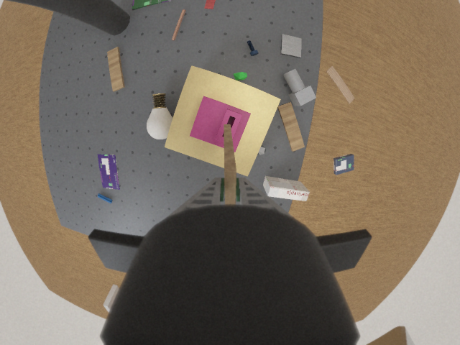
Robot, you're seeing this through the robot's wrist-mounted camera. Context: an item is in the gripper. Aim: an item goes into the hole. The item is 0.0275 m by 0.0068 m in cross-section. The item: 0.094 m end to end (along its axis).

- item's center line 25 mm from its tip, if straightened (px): [227, 141]
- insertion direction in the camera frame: [-0.02, -0.36, 0.93]
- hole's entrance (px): [228, 127]

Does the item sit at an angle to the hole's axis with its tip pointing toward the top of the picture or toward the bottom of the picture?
up

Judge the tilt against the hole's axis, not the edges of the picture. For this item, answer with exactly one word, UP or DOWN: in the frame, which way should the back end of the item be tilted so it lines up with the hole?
UP
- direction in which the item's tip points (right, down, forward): [-0.03, -0.53, 0.85]

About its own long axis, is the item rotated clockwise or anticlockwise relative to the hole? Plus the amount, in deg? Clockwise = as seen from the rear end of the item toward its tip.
21.0° anticlockwise

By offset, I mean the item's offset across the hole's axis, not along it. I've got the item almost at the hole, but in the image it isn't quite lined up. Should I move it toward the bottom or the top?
top

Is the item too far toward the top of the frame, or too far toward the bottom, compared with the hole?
Too far toward the bottom
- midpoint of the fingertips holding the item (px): [230, 180]
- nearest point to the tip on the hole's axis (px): [229, 131]
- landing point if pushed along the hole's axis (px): [227, 131]

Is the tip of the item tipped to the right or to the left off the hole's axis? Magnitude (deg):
0.9° left
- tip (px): [227, 136]
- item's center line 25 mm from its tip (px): [227, 145]
